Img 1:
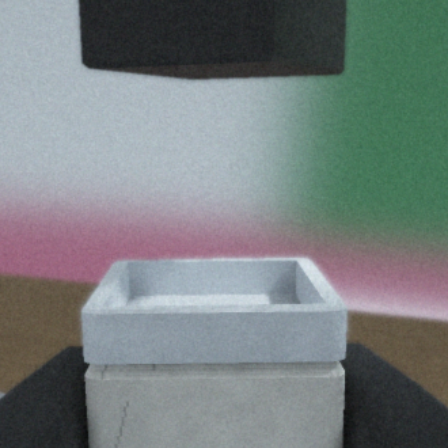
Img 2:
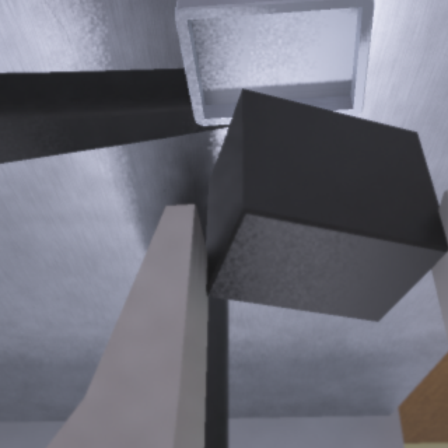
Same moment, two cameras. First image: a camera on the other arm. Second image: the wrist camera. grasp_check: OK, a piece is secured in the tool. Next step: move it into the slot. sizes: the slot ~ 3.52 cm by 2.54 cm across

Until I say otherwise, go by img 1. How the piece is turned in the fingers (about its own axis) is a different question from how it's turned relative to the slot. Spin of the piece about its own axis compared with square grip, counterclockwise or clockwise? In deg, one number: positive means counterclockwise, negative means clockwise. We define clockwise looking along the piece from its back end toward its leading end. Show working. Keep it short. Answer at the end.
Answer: Across its leading end, its midline runs from (146, 75) to (309, 69)
Square in the fingers, that would run from (138, 73) to (311, 71)
So it's rolled about 21° clockwise
Final answer: -21

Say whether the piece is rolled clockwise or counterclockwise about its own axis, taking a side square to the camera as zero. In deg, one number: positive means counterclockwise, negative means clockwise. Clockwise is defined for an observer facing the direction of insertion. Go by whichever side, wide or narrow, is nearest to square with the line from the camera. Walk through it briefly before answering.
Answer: Across its leading end, its midline runs from (146, 75) to (309, 69)
Square to the camera, that would run from (138, 73) to (312, 71)
So it's rolled about 20° clockwise
Final answer: -20

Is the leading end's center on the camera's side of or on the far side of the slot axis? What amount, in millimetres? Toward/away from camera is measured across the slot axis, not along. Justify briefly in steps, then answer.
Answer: Img 1: leading end at (225, 72), slot at (213, 279)
Img 2: leading end at (308, 156), slot at (276, 68)
Let g be the gap along the axis, d the offset away from img 1's camera, and s the offset to the right in img 1
s ≈ 1.8 mm
In img 1 it looks 26.5 mm out along the axis: 0.99 g + 0.16 d = 26.5
In img 2 it looks 4.9 mm across the axis (right is positive): 1.0 d - 0.04 s = 4.9
Solving: g = 26.0 mm, d = 5.0 mm
Final answer: far side, 5.0 mm

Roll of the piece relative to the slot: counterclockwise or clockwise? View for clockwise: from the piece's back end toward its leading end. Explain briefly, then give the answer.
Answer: Across its leading end, its midline runs from (146, 75) to (309, 69)
Matched to the slot, that would run from (138, 73) to (311, 71)
So it's rolled about 21° clockwise
Final answer: clockwise
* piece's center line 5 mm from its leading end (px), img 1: (224, 30)
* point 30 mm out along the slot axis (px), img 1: (210, 35)
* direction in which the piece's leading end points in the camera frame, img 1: [0.01, 0.95, 0.30]
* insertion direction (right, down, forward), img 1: [0.01, 0.95, 0.30]
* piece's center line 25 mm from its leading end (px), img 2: (320, 262)
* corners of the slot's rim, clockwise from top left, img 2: (186, 20), (362, 7), (353, 109), (204, 119)
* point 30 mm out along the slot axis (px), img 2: (283, 165)
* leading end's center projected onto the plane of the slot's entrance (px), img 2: (299, 73)
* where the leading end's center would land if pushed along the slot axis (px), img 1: (226, 273)
